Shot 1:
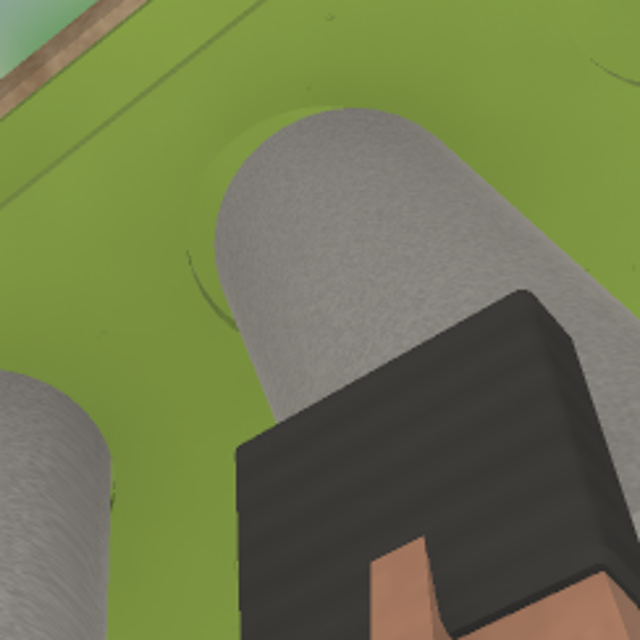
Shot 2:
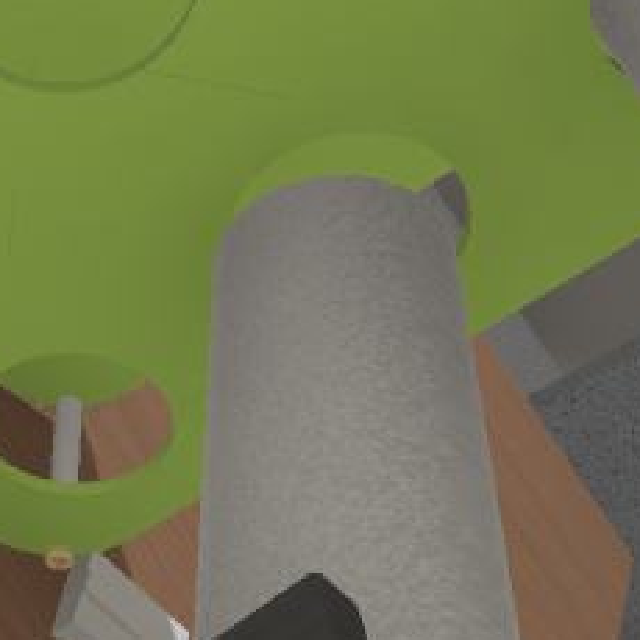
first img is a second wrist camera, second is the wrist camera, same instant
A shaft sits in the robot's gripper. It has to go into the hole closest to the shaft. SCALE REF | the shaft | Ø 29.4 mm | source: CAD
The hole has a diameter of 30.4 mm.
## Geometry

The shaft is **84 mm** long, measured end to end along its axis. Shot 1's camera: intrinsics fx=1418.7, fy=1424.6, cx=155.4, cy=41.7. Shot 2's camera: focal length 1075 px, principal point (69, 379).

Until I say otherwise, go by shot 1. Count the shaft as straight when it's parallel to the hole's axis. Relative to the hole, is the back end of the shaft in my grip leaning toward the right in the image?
Yes

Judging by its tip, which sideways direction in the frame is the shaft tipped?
Left

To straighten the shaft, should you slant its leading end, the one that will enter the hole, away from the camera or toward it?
toward

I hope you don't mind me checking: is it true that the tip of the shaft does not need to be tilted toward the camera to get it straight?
No

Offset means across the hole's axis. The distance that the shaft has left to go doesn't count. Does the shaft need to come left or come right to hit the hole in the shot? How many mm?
Left, 2 mm
